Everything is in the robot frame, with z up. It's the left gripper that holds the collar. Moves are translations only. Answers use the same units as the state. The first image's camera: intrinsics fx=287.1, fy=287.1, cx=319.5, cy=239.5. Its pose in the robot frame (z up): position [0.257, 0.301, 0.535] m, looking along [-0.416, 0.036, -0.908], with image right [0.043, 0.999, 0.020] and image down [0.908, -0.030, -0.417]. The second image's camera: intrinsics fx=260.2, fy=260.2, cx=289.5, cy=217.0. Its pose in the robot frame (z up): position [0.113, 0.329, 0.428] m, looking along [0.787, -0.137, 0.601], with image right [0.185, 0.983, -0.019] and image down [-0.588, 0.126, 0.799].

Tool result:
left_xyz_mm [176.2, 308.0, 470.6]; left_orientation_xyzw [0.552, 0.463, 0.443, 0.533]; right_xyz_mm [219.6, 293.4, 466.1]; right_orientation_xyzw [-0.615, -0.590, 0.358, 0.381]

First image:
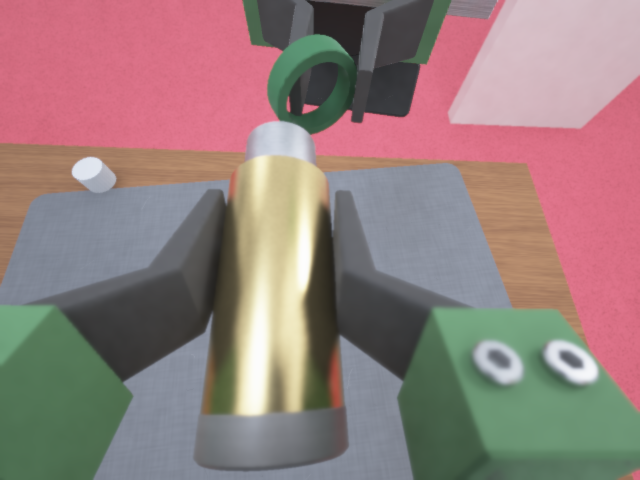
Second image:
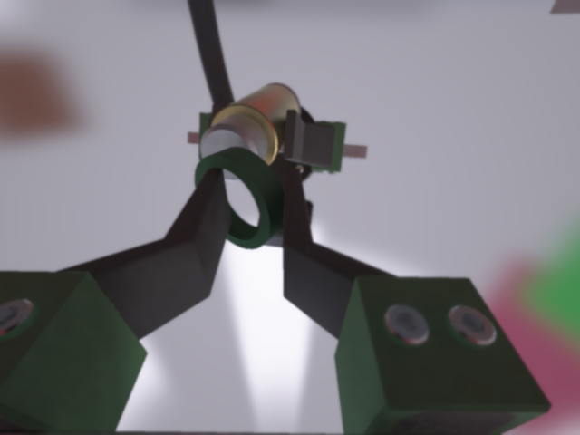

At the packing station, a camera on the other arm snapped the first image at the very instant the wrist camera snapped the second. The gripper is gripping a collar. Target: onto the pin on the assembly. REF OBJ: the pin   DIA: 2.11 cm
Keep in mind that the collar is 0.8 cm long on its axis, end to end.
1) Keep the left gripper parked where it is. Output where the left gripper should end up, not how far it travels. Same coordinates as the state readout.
[176.2, 308.0, 470.6]
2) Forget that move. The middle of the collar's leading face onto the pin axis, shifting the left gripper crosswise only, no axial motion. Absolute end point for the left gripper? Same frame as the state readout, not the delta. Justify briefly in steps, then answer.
Now at [176.2, 308.0, 470.6]
Move by [0.3, -12.3, -5.2]
x: 176.2 + 0.3 = 176.5
y: 308.0 - 12.3 = 295.7
z: 470.6 - 5.2 = 465.4
So: [176.5, 295.7, 465.4]
